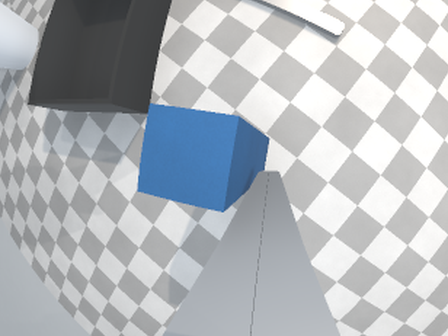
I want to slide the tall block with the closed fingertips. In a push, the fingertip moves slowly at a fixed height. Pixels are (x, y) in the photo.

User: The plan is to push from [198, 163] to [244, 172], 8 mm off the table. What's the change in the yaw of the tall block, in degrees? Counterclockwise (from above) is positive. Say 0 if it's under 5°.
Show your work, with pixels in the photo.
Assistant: In the photo, it goes mostly right.
The center of mass is at [228, 154]. Projected to the push's height, it's at [245, 153].
The push's line passes below the center of mass.
Pushing right, below the center of mass, turns it counterclockwise.
Answer: 48
